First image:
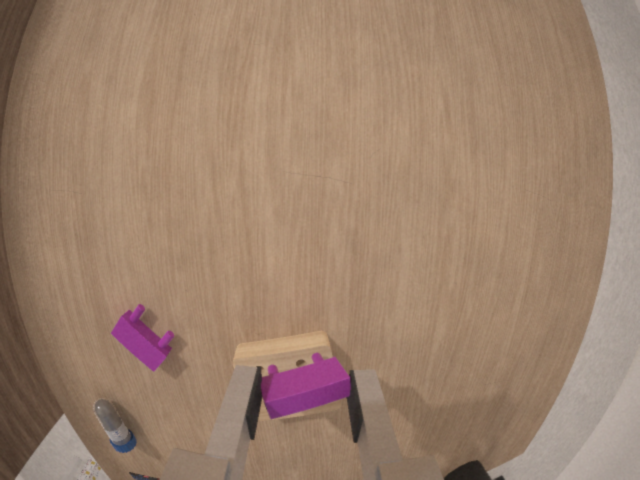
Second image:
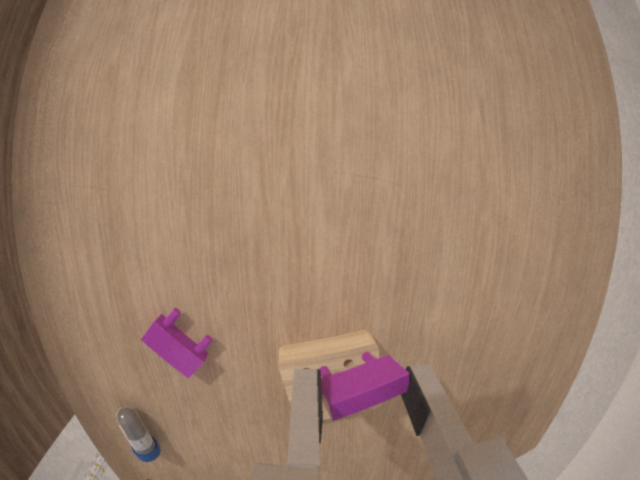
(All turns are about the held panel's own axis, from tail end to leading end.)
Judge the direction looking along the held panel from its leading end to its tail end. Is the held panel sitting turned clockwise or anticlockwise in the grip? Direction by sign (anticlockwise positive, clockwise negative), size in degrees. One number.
-12.6
